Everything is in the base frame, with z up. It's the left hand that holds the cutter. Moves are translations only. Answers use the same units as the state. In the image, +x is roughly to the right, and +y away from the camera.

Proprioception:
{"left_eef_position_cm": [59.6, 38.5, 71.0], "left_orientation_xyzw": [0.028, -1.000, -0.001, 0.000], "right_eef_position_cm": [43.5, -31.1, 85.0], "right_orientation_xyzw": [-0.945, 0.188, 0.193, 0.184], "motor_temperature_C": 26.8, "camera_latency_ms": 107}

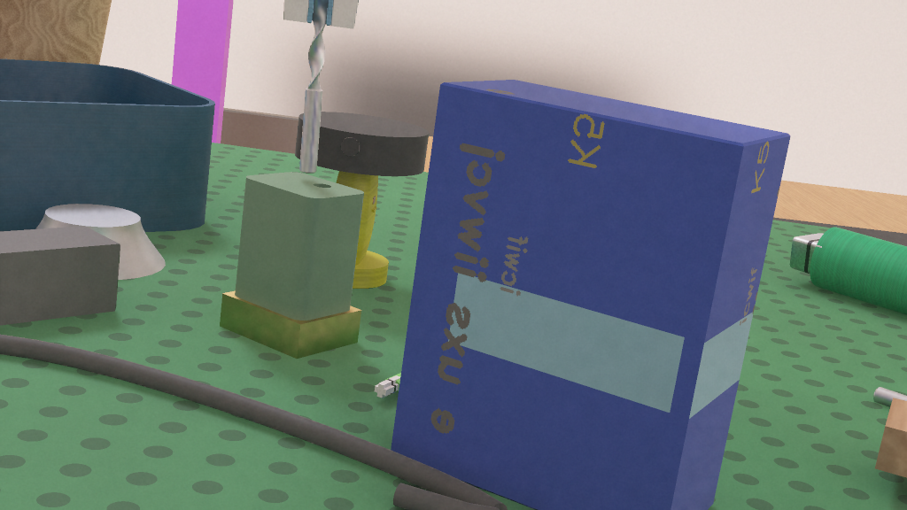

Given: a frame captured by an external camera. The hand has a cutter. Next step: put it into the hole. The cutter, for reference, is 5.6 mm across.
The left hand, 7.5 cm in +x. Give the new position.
[67.1, 38.5, 71.0]
